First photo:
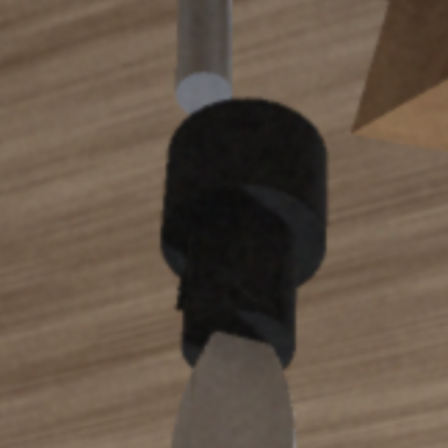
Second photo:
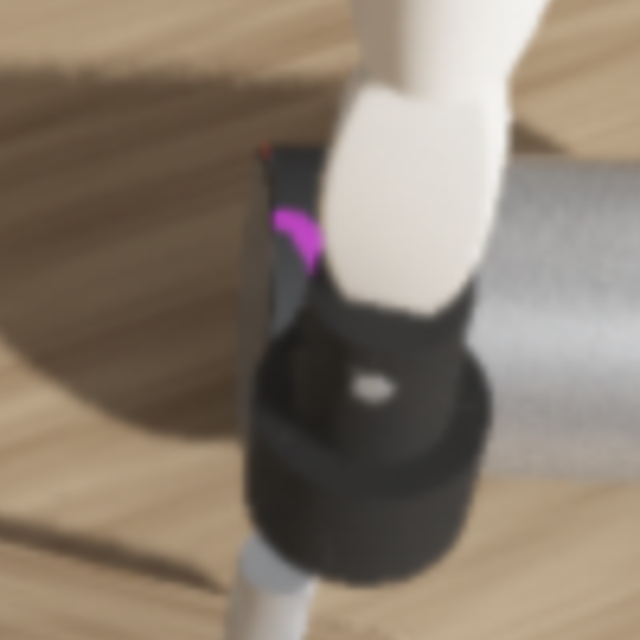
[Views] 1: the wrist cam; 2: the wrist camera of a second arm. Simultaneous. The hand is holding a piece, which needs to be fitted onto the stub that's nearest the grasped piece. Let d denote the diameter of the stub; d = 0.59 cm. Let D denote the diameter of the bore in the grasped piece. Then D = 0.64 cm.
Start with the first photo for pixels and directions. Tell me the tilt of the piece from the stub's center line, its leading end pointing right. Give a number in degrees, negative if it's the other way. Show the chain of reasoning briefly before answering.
Leading end at [247, 158]
30 mm back along its center line: [235, 394]
If it were straight, that would be at [251, 394]
The difference has a component of 16.2 px left
At about 11.06 px/mm, that's 16.2 / 11.06 = 1.5 mm
Its rear end leans asin(1.5 / 30) = 3° that way, so its leading end points right
=> 3
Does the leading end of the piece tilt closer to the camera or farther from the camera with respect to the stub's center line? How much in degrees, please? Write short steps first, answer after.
If it were straight, the piece would be seen about 44° from end-on
It's seen about 44° from end-on
Its rear end leans 44 - 44 = 0°
=> 0°
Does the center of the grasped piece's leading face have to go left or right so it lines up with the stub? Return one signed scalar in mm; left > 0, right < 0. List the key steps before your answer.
Leading end at [247, 158], stub at [204, 95]
Gap along the axis ≈ 9.1 mm
Pushed straight on, it lands at [246, 95]
Its miss has a component of 42.0 px right
Scale that way ≈ 9.65 px/mm
Offset = 42.0 / 9.65 = 4.4 mm
=> 4.4
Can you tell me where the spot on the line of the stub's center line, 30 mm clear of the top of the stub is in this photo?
[203, 317]
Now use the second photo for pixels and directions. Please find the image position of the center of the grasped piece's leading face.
[355, 491]
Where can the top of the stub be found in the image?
[279, 560]
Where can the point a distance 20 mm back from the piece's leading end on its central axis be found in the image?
[385, 327]
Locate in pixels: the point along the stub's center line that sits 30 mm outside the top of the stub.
[335, 320]
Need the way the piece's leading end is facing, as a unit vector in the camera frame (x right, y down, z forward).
[0.04, 0.56, 0.83]
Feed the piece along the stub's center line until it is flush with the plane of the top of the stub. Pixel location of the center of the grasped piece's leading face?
[338, 558]
